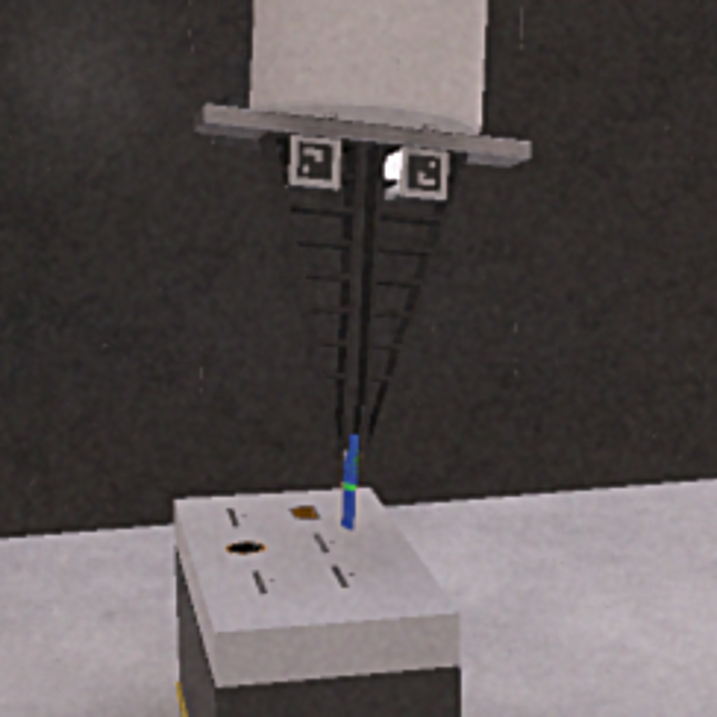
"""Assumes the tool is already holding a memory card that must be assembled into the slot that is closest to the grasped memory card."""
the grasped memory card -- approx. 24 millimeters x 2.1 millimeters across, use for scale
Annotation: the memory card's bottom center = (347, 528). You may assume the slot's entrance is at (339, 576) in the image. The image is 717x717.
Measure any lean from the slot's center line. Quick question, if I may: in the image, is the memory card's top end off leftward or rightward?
It is off 3° rightward.
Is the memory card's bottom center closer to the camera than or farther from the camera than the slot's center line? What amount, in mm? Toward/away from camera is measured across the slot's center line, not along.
Can't tell exactly from this view: probably between 3.0 mm closer and 10.0 mm farther. I'd look again from closer, or from another side.
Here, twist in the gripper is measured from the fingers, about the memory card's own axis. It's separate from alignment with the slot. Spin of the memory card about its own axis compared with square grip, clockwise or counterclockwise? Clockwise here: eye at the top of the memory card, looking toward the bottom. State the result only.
Clockwise
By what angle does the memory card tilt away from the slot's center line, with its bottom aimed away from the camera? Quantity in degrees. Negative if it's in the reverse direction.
-15
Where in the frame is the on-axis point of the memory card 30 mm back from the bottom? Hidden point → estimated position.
(351, 440)
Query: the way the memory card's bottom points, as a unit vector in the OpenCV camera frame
[-0.04, 1.00, -0.01]
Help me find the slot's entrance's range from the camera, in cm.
57.8 cm
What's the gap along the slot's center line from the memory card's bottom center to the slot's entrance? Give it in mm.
16.6 mm
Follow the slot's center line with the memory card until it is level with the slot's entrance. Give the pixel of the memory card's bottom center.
(347, 574)
